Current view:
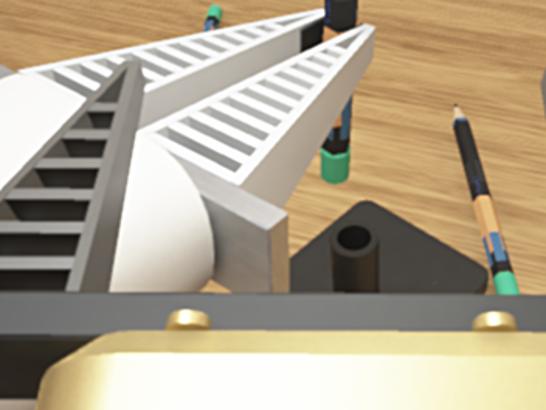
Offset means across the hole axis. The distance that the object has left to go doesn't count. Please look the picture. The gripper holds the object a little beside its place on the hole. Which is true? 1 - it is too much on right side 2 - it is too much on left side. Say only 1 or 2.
2
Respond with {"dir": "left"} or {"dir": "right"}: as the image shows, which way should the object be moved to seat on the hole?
{"dir": "right"}
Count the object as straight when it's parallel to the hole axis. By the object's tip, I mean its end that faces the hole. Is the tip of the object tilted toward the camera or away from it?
away
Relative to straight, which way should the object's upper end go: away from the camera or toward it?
Its upper end should go away from the camera.
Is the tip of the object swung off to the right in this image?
No.
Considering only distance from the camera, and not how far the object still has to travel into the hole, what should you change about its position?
Move it farther from the camera
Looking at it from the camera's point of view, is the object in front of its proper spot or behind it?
front
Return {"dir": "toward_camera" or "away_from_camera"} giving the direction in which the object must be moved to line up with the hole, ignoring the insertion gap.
{"dir": "away_from_camera"}
